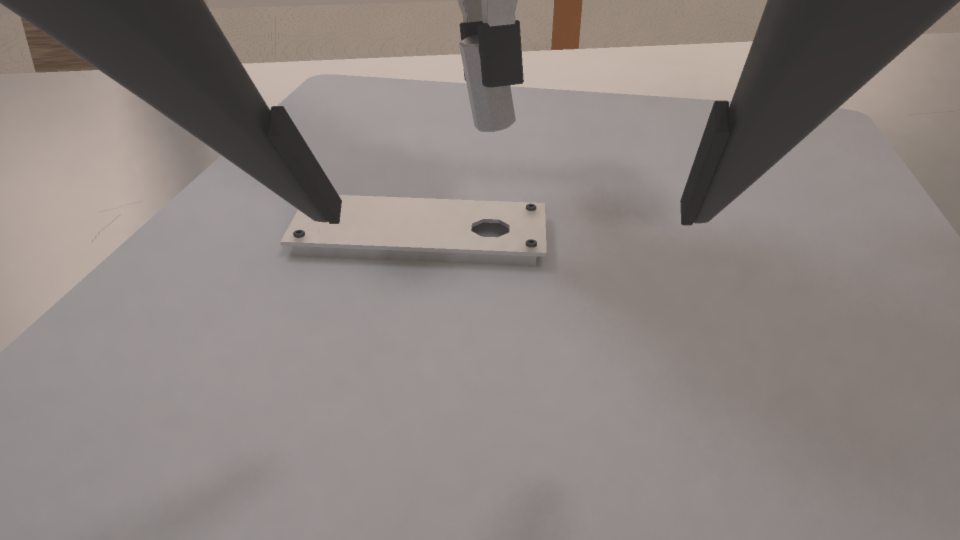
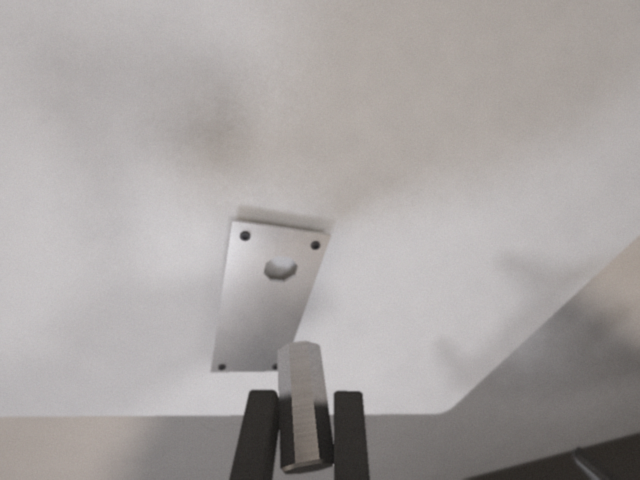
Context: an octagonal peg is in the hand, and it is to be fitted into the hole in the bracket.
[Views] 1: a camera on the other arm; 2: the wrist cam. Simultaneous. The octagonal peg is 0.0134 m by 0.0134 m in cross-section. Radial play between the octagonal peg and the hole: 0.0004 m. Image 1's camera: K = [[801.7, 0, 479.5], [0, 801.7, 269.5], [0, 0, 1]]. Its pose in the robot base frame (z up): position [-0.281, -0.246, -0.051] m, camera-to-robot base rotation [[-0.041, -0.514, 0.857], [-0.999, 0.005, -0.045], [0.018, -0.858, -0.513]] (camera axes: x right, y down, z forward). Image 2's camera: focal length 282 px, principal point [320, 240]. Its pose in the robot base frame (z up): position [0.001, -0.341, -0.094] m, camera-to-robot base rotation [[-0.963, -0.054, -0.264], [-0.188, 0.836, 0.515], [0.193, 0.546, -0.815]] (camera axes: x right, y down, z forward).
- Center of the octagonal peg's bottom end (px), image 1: [495, 125]
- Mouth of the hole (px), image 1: [490, 227]
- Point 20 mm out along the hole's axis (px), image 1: [491, 178]
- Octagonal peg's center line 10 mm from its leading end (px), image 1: [490, 97]
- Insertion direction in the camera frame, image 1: [-0.02, 0.86, 0.51]
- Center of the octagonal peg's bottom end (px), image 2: [299, 350]
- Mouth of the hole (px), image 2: [280, 269]
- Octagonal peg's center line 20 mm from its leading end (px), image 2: [305, 421]
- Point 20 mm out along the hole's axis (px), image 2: [285, 302]
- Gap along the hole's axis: 41.4 mm
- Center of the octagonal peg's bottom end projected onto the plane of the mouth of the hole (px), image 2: [286, 268]
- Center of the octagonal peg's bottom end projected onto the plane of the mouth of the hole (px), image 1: [492, 231]
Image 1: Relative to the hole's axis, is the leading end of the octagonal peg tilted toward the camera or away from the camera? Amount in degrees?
1° toward
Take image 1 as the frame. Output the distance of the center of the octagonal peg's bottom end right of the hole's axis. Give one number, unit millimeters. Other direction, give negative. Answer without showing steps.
+0.7
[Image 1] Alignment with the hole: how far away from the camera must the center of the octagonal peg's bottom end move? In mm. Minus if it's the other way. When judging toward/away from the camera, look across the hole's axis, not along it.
+2.5
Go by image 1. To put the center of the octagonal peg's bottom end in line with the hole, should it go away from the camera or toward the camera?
Away
